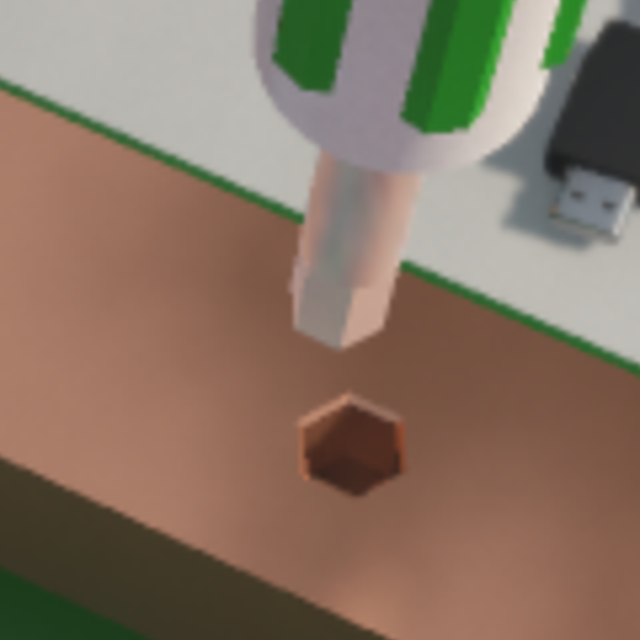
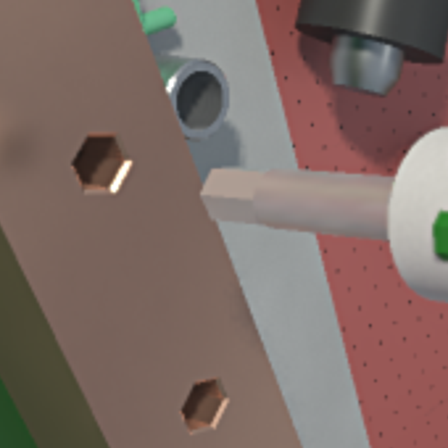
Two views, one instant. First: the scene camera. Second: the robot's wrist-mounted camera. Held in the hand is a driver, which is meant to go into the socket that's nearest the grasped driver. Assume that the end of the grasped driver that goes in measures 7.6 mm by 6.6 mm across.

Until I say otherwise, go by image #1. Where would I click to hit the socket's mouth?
(351, 445)
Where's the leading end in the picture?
(336, 308)
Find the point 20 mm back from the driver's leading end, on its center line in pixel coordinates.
(369, 173)
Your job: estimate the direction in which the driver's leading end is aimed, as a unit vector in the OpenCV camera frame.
[-0.08, 0.42, 0.90]
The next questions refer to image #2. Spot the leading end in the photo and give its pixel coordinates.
(221, 193)
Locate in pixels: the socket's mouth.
(101, 163)
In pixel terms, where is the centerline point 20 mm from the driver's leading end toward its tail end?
(336, 203)
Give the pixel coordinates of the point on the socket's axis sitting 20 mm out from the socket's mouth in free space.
(208, 185)
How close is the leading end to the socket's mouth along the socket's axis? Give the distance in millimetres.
21 mm
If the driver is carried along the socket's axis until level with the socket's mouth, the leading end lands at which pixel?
(111, 170)
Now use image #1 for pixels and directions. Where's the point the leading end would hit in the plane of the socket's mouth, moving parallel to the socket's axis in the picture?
(328, 445)
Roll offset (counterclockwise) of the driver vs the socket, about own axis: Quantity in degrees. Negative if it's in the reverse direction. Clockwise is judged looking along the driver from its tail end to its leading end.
0
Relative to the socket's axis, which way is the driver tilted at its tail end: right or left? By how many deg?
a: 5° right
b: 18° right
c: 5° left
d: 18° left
a
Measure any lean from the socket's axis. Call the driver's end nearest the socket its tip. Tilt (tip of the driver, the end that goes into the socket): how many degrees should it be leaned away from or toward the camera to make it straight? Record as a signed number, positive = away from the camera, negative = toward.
-3°
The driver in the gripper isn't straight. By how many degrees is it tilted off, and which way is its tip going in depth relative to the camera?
3°, tip away from the camera
